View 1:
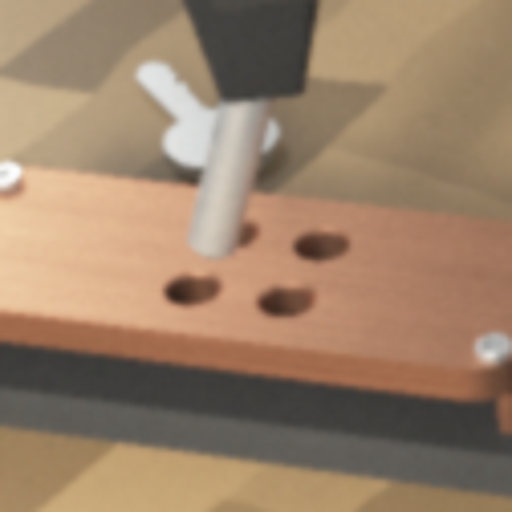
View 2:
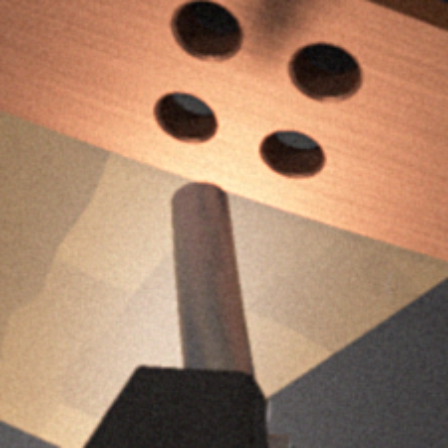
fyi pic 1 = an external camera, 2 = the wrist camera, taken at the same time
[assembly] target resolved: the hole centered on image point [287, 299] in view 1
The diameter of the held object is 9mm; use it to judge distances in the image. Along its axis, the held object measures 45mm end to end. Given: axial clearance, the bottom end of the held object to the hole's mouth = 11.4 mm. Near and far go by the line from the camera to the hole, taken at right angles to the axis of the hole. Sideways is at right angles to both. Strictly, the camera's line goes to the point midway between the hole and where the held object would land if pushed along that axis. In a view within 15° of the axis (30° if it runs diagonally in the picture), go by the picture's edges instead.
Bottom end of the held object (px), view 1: x=210, y=249
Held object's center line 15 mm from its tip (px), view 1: x=228, y=176
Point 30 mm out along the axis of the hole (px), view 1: x=266, y=153
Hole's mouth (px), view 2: x=292, y=155
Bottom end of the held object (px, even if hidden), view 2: x=199, y=197
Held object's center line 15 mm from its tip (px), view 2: x=206, y=274
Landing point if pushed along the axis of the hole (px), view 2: x=218, y=145
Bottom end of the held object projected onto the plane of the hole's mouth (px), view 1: x=219, y=303
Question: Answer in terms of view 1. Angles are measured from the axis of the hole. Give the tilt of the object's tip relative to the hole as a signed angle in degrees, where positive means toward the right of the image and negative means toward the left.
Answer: -20°
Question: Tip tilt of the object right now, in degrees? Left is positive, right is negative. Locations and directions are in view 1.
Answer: +20°
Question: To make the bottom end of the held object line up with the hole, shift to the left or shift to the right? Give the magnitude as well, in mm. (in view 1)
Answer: Right, 12.0 mm
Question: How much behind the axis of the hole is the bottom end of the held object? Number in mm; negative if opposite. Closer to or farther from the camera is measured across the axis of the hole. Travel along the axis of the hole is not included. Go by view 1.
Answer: 2.2
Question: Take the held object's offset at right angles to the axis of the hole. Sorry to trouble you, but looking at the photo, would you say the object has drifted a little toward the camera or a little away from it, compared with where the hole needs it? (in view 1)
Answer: away
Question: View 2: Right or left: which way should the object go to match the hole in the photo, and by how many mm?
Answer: Right, 11.8 mm
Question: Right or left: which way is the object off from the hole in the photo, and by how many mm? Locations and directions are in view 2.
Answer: Left, 11.8 mm
